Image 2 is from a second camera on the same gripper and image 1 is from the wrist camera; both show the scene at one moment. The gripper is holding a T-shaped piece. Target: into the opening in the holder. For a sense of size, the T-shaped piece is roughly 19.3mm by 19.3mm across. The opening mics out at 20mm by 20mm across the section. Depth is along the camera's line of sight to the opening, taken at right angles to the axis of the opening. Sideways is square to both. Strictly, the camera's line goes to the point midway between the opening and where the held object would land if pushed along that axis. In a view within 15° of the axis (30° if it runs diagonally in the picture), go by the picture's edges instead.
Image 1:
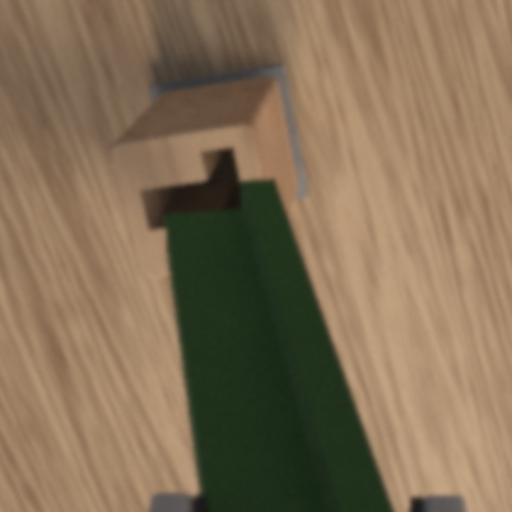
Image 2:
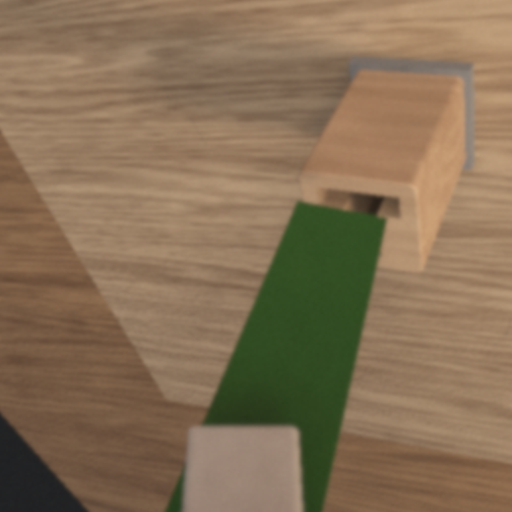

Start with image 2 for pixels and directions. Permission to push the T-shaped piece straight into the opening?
Not yet. Swing the T-shaped piece's back end 5 deg left and 18 deg to the far side, pivoting on its leading end. Turn it 12 deg counterclockwise, as seen from its back end. Shift the T-shaped piece 2.9 mm right and 7.4 mm to the far side. Then push it straight in.
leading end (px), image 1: (219, 228)
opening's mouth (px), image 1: (193, 203)
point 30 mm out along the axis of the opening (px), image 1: (158, 263)
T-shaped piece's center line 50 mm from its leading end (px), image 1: (262, 409)
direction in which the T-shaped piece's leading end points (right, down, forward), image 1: [-0.20, -0.48, 0.85]
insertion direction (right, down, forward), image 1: [0.08, -0.34, 0.94]
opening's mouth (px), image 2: (360, 224)
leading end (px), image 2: (336, 246)
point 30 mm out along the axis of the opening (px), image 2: (316, 317)
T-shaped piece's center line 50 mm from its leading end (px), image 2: (288, 398)
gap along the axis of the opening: 15.8 mm
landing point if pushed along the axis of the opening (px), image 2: (359, 199)
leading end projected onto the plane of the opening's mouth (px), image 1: (233, 200)
